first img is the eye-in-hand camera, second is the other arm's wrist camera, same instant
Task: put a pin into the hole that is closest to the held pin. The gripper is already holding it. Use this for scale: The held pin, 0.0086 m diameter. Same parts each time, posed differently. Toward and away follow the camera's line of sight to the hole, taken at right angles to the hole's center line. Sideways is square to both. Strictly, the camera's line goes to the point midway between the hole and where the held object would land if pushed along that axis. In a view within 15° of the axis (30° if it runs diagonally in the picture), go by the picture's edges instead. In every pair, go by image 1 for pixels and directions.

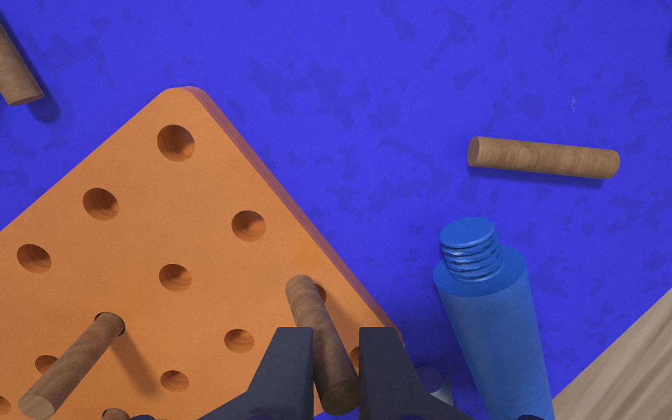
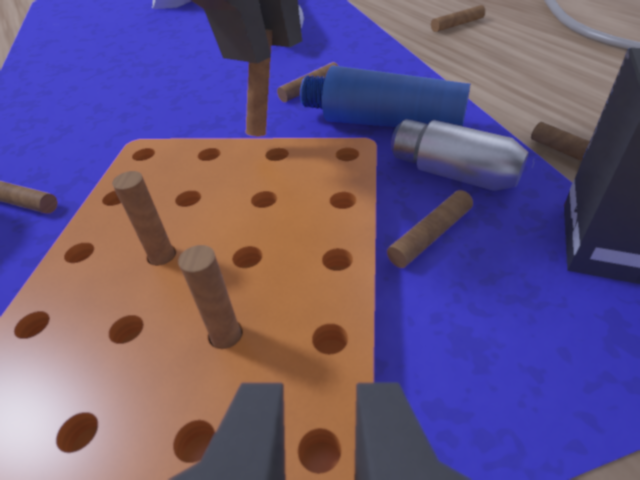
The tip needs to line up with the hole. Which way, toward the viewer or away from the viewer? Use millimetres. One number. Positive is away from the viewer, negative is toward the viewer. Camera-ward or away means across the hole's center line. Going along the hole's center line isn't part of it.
8.2
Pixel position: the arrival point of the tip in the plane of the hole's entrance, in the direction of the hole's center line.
[302, 272]
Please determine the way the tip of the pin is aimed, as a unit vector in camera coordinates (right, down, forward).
[-0.29, -0.33, 0.90]
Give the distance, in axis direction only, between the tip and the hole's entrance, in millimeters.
8.4 mm

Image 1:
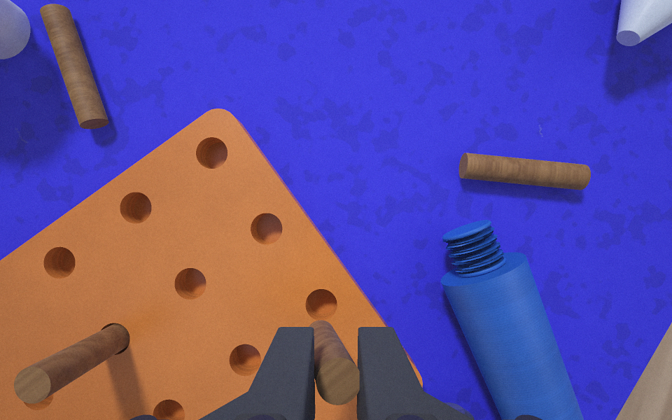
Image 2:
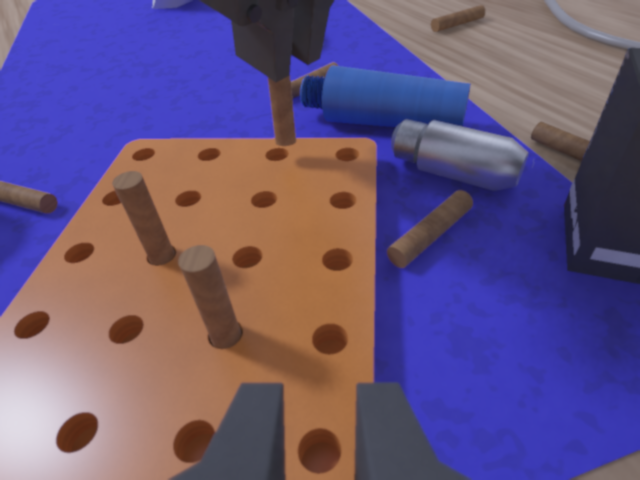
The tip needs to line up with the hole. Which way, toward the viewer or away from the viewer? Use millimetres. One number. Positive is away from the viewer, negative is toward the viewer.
-6.7
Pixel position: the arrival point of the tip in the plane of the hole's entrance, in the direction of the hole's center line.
[321, 326]
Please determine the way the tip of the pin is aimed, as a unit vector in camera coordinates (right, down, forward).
[-0.13, 0.12, 0.98]
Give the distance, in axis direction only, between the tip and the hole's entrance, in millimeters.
8.5 mm

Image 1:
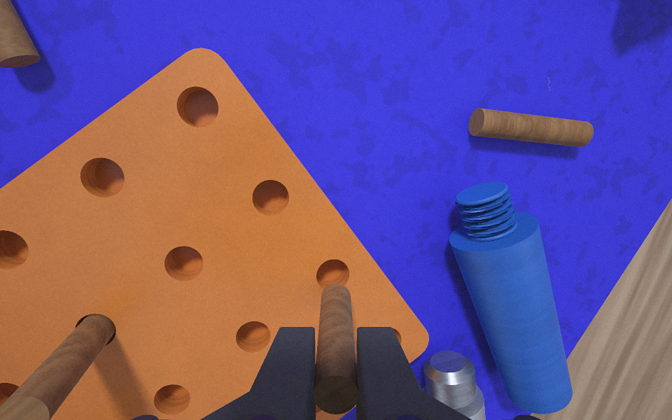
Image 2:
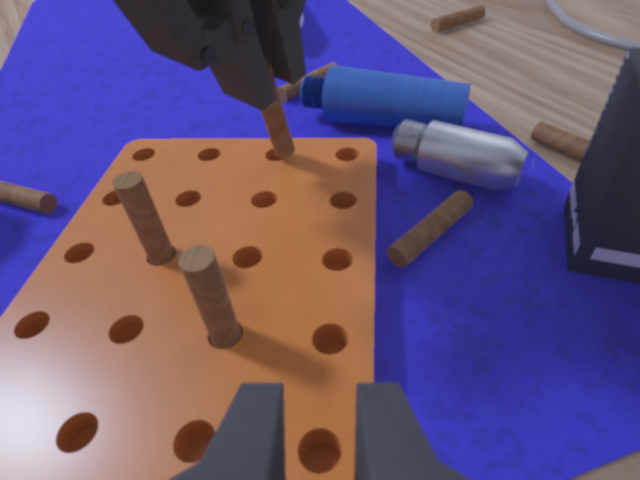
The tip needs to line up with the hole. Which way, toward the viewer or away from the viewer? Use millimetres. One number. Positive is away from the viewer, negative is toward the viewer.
-4.9
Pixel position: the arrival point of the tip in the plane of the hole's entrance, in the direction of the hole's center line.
[333, 291]
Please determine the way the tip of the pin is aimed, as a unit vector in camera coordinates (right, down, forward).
[0.00, -0.23, 0.97]
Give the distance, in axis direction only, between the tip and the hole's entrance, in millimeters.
3.9 mm

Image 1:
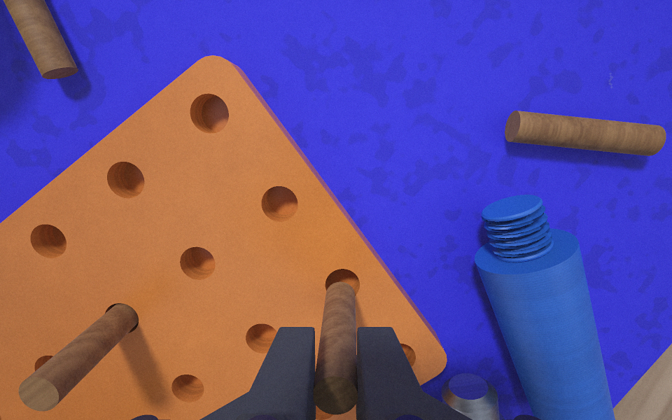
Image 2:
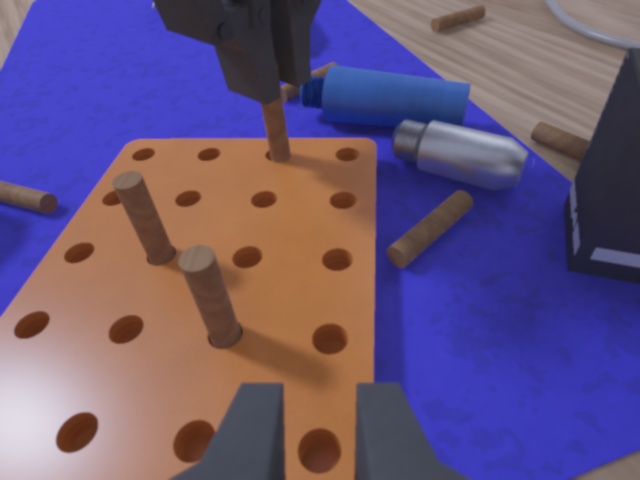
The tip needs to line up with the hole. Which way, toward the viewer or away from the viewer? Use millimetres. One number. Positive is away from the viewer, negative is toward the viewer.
-3.1
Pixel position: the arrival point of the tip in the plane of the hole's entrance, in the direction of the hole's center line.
[340, 294]
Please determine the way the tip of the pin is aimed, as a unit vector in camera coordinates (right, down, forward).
[0.04, -0.25, 0.97]
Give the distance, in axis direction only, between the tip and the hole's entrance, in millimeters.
0.3 mm
